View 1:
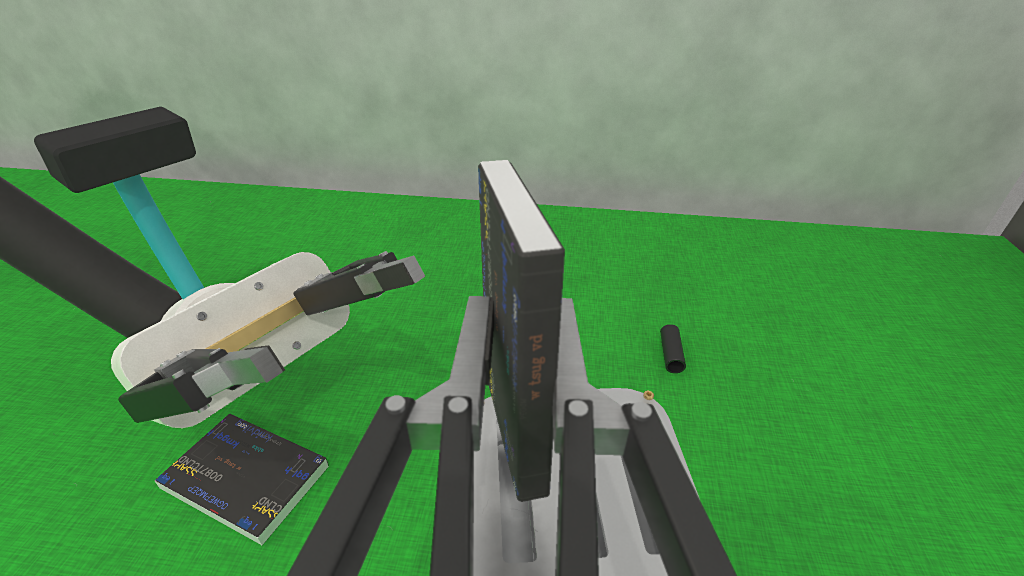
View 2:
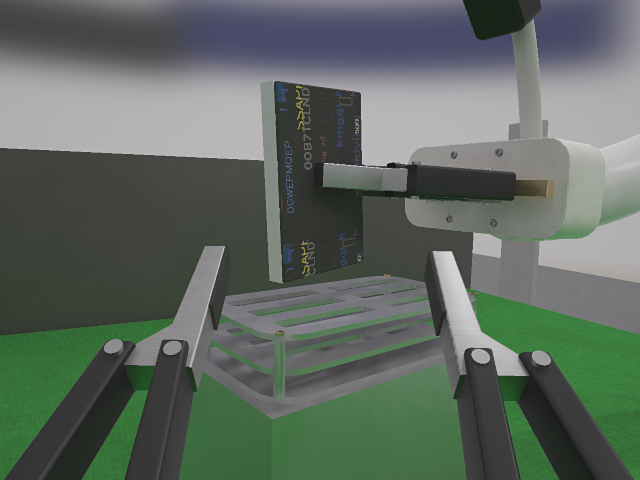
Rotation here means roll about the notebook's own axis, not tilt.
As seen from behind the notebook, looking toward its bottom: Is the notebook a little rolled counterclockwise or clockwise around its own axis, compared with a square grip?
counterclockwise
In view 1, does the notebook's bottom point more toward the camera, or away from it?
away
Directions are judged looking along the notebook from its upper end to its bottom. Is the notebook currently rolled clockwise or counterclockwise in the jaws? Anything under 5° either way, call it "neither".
counterclockwise
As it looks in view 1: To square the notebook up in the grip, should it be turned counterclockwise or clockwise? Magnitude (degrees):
clockwise, 14°
